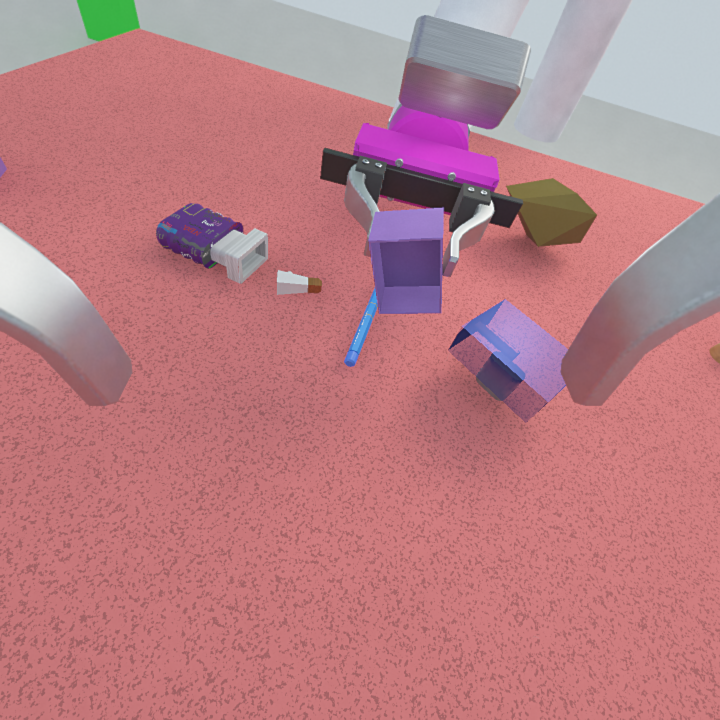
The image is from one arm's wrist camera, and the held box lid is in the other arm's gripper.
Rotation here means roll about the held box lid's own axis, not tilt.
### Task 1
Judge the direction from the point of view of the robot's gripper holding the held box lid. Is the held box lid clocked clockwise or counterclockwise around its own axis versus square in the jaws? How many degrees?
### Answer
18 deg clockwise
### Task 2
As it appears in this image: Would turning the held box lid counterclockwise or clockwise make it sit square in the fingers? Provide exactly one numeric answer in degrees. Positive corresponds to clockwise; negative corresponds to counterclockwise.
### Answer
18
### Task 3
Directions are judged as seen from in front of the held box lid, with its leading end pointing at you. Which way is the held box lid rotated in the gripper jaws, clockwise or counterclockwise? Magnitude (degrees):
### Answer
18 deg counterclockwise
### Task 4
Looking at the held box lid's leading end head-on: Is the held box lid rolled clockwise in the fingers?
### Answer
No
